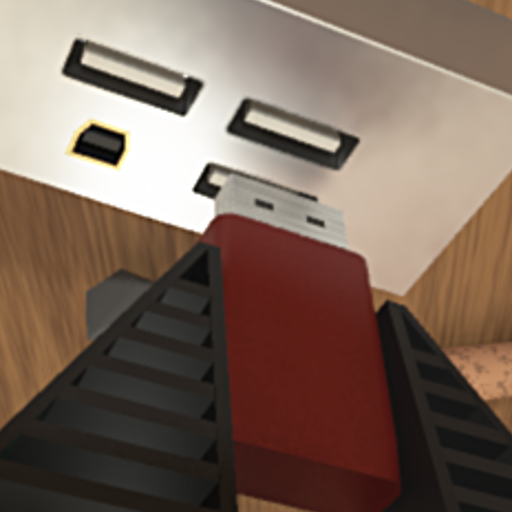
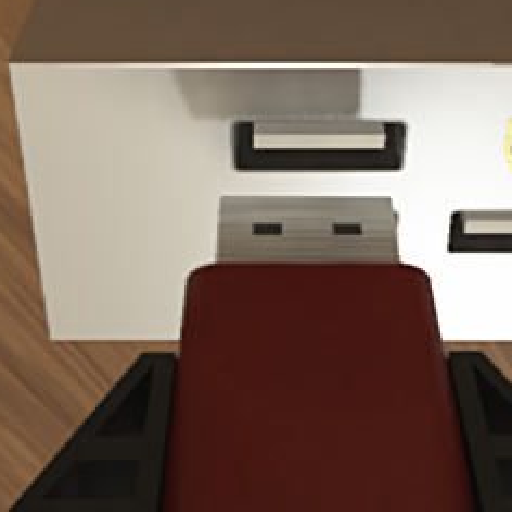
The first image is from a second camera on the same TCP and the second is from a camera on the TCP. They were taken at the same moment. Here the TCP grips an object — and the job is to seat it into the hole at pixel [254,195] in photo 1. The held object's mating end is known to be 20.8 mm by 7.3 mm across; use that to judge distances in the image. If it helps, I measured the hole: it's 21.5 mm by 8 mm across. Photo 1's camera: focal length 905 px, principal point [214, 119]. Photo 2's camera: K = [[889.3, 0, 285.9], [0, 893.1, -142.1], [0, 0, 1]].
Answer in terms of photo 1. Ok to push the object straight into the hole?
Not yet. Shift the object 4 mm left and 3 mm farther from the camera. Then guide it straight in.
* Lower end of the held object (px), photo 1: [278, 205]
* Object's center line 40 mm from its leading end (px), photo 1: [292, 416]
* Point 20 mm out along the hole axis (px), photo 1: [257, 282]
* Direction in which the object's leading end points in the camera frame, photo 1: [0.01, -0.62, 0.78]
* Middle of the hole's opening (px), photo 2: [319, 146]
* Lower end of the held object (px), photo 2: [305, 216]
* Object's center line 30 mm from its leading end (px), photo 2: [315, 477]
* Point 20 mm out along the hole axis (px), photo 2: [327, 283]
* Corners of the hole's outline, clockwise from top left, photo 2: [233, 121], [406, 121], [402, 170], [234, 170]
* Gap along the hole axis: 7 mm
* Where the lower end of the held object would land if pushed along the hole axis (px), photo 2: [303, 176]
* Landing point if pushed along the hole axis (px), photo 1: [276, 179]
